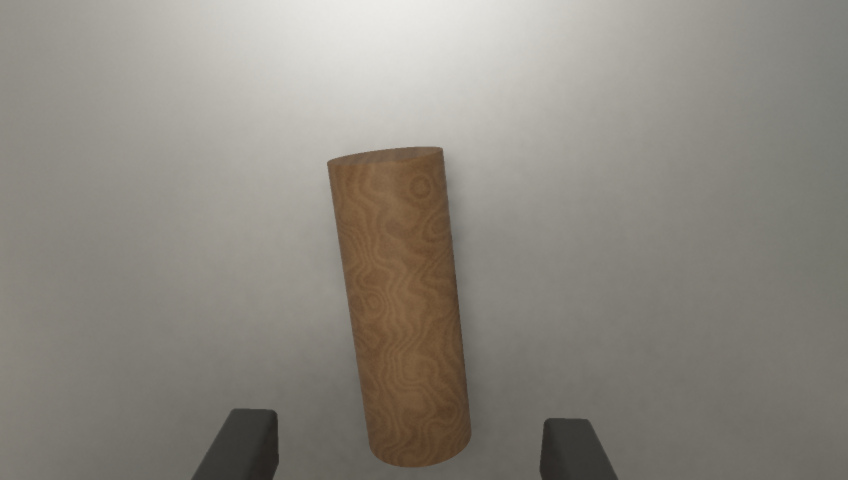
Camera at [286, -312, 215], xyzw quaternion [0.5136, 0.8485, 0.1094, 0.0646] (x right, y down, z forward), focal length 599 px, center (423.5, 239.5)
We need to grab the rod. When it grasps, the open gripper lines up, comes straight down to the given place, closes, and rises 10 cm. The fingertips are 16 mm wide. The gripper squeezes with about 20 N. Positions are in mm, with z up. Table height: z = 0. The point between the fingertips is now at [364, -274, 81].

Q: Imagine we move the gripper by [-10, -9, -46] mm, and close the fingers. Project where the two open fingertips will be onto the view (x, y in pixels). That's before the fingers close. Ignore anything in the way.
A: [300, 317] and [506, 324]

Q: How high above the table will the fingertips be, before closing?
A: 35 mm

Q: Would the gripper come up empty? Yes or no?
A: Yes
